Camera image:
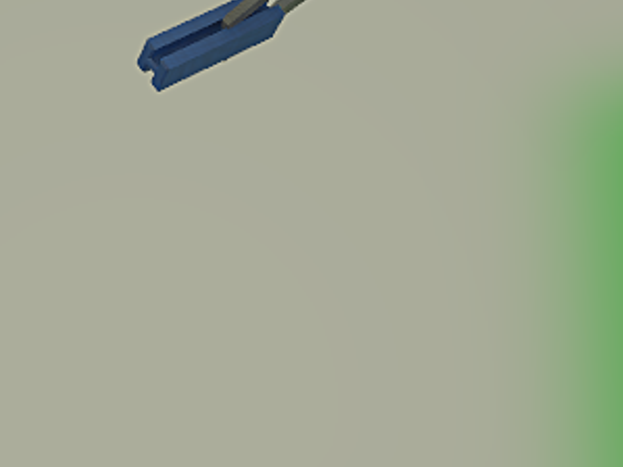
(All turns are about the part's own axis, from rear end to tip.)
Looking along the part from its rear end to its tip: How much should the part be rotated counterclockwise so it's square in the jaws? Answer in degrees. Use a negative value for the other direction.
-7
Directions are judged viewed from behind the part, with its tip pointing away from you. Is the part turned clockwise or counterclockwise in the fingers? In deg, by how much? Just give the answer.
counterclockwise, 7°
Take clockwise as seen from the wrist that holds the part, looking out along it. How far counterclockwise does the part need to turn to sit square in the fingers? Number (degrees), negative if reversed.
-7
